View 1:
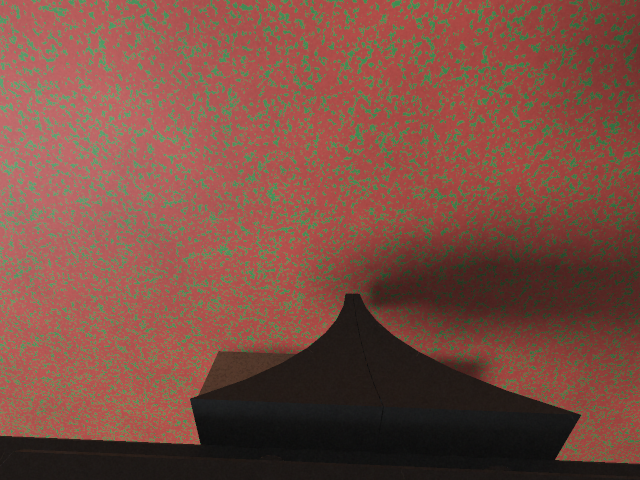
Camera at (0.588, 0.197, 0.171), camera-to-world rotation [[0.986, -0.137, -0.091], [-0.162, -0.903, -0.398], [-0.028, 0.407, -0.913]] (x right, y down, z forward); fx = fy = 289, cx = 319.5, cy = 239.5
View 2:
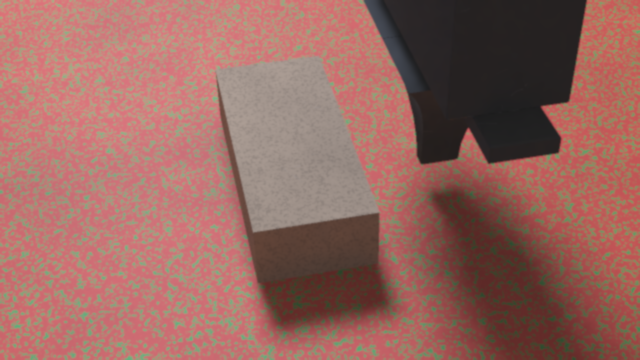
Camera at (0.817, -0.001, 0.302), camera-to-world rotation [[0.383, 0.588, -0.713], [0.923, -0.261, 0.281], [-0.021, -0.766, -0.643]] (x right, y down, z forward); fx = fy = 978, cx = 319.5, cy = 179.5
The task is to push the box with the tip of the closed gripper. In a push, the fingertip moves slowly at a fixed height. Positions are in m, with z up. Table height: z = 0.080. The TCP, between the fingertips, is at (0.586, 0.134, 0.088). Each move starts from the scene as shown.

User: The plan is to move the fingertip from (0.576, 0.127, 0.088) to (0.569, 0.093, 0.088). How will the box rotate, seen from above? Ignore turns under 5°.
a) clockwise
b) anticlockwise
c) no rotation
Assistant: c

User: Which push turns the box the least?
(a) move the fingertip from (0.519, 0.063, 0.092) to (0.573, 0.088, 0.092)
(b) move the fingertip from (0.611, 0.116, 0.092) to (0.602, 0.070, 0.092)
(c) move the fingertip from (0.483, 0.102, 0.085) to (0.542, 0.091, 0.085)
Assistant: (c)

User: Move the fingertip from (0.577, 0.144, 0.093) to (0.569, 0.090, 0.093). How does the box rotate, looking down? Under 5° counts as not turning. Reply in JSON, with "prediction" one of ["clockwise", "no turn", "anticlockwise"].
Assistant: {"prediction": "no turn"}

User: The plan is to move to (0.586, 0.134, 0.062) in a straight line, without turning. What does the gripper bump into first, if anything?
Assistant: The table

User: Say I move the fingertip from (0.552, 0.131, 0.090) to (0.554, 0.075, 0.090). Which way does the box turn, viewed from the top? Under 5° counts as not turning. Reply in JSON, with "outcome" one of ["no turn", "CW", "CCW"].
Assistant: {"outcome": "CCW"}

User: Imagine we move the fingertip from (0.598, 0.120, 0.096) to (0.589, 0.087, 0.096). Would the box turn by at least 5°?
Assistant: Yes.
